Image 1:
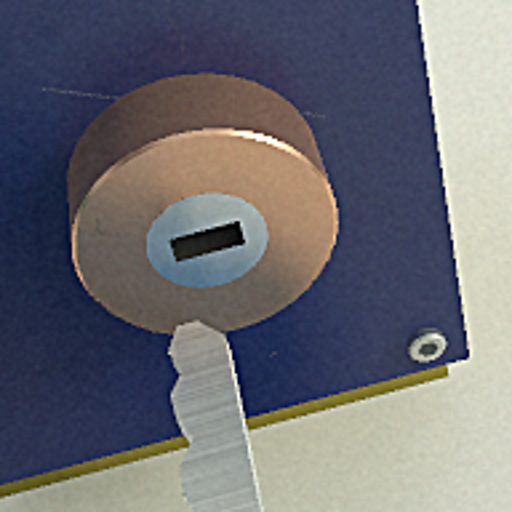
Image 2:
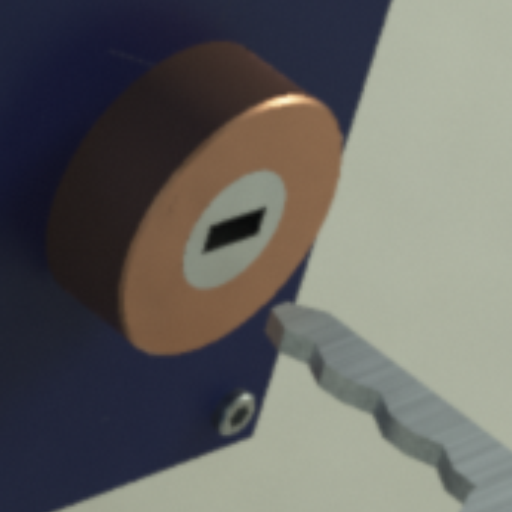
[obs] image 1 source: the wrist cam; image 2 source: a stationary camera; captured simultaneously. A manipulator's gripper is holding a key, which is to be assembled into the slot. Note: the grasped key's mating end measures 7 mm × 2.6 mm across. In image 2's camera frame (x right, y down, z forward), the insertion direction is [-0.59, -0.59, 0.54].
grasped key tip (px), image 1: [190, 332]
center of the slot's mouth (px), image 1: [207, 241]
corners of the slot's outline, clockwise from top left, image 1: [168, 239], [238, 220], [245, 243], [176, 262]
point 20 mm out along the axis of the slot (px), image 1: [234, 379]
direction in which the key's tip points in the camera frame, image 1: [-0.18, -0.61, 0.77]
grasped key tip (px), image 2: [276, 316]
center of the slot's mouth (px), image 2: [234, 229]
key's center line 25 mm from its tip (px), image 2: [468, 463]
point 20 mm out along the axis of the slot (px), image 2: [382, 343]
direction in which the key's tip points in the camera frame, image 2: [-0.60, -0.59, 0.54]
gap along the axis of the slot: 10 mm
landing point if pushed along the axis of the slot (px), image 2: [200, 258]
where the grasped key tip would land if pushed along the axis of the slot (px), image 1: [179, 265]

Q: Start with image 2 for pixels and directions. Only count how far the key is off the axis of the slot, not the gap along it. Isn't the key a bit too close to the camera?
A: Yes

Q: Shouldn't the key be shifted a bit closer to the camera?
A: No

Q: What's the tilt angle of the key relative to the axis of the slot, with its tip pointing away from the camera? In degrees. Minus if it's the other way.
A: 0

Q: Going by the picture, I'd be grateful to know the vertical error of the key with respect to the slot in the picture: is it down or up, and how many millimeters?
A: Down, 4 mm

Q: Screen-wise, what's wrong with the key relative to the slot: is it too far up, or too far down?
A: It's too far down on the screen.

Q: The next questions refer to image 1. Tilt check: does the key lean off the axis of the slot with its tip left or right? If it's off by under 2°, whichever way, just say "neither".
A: neither

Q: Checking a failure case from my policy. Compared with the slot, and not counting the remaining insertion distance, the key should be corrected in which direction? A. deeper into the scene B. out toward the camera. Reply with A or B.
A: B

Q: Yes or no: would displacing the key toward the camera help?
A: Yes
